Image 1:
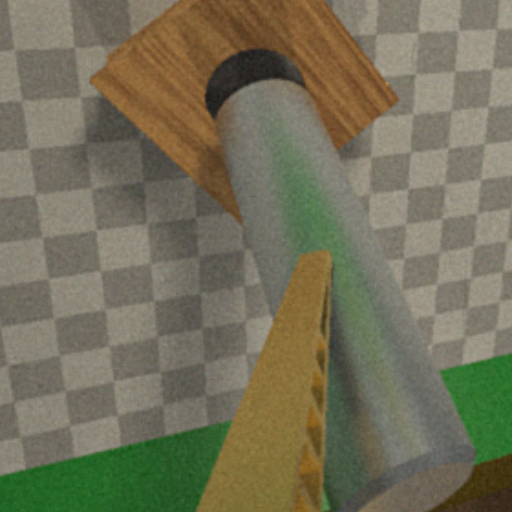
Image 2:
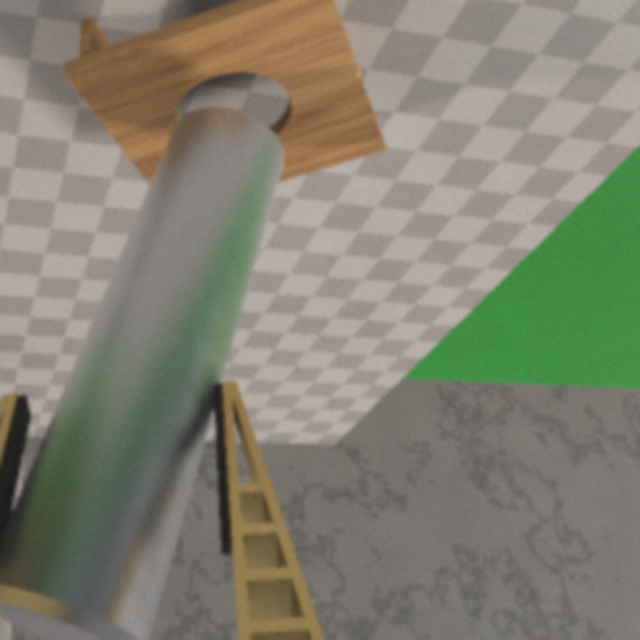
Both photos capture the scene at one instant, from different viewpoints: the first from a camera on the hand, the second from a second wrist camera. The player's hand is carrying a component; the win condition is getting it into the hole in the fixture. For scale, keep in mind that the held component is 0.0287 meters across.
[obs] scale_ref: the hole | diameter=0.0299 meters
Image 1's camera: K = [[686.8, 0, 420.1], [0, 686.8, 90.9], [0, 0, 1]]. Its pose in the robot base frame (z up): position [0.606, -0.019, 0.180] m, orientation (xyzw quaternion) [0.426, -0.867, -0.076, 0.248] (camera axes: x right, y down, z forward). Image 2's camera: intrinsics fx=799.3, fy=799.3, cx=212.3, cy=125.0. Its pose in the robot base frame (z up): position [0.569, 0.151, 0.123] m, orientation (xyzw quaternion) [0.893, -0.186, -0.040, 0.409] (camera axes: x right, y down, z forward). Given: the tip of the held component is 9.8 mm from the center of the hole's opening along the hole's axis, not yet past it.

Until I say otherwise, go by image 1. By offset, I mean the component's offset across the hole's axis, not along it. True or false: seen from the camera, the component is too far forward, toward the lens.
False

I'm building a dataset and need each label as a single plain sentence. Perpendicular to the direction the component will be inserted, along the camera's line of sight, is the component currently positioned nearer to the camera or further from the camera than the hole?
It is positioned further from the camera.

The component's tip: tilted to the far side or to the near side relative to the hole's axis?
near side

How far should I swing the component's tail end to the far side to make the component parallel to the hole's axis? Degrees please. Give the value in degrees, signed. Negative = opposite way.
-20
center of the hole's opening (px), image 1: (256, 96)
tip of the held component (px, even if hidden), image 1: (264, 114)
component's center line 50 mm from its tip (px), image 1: (316, 249)
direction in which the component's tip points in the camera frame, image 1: [-0.40, -0.63, 0.67]
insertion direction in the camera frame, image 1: [-0.37, -0.34, 0.87]
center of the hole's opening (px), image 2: (234, 113)
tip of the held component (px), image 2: (230, 142)
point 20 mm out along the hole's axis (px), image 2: (242, 174)
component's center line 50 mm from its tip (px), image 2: (168, 316)
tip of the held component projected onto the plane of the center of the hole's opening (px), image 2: (226, 113)
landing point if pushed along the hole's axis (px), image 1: (258, 102)

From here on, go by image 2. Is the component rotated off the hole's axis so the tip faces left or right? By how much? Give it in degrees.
right, 20°

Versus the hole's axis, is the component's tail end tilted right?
no
